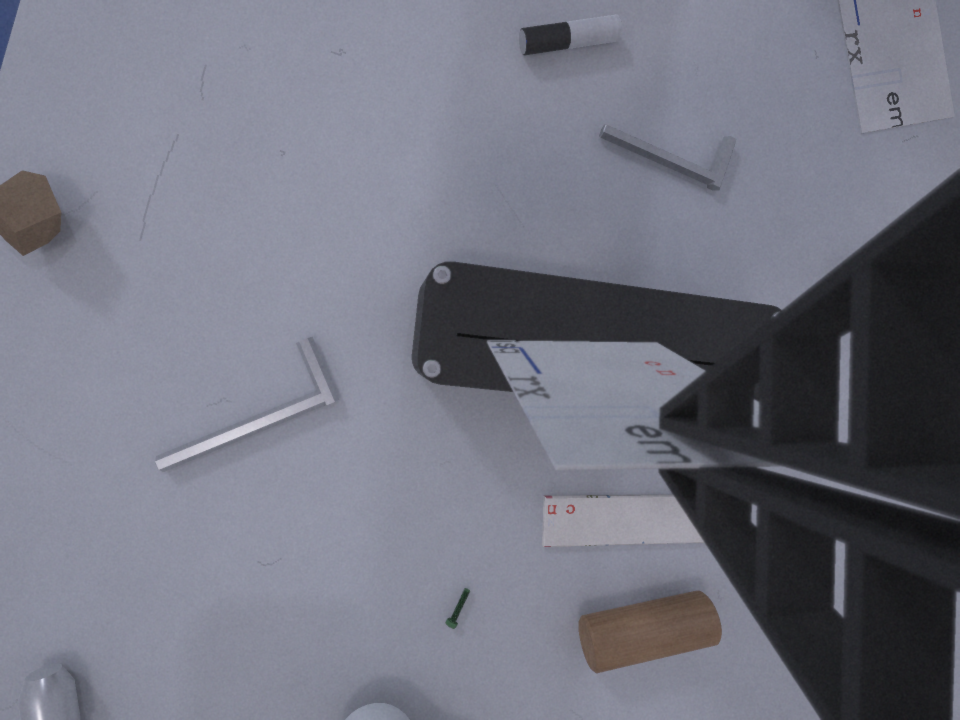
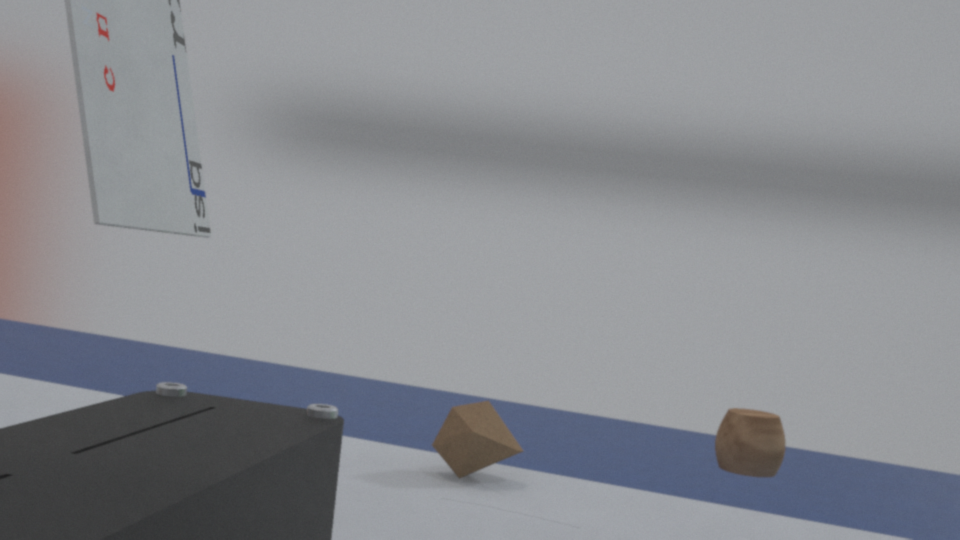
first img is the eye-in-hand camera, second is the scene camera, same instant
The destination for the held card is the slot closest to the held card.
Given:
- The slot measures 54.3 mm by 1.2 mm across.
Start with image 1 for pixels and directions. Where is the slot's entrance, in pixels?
x=529, y=342

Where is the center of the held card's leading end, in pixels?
x=573, y=342

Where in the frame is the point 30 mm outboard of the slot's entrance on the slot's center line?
x=553, y=341

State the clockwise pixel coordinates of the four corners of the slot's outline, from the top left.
x=459, y=333, x=596, y=349, x=596, y=352, x=459, y=336

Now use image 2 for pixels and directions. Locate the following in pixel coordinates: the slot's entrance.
x=152, y=427

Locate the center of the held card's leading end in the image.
x=160, y=231

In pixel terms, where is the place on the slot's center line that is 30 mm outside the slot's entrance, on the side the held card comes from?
x=168, y=262

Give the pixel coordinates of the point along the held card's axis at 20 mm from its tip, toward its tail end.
x=145, y=119

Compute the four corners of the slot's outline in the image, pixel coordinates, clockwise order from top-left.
x=72, y=451, x=209, y=407, x=214, y=408, x=80, y=453

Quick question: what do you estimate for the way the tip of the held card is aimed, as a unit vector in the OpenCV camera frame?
[0.14, 0.99, -0.02]

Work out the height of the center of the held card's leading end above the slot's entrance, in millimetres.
35.6

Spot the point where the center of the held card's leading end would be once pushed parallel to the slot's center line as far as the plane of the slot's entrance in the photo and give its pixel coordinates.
x=140, y=431

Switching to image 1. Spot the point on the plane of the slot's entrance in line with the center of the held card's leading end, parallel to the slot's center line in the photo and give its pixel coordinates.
x=542, y=343

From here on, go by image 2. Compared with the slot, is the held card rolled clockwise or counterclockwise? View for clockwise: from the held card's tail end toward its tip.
Counterclockwise

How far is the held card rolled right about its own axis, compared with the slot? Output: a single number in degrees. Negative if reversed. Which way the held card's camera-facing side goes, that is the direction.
6

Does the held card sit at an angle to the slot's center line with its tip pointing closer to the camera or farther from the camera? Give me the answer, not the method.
Closer

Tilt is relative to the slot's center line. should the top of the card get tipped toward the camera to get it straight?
yes

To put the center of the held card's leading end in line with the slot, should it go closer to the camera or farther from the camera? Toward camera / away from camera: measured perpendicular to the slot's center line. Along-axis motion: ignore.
Farther

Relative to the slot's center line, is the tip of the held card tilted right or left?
Right

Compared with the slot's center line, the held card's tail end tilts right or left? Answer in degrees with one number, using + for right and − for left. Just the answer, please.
-13
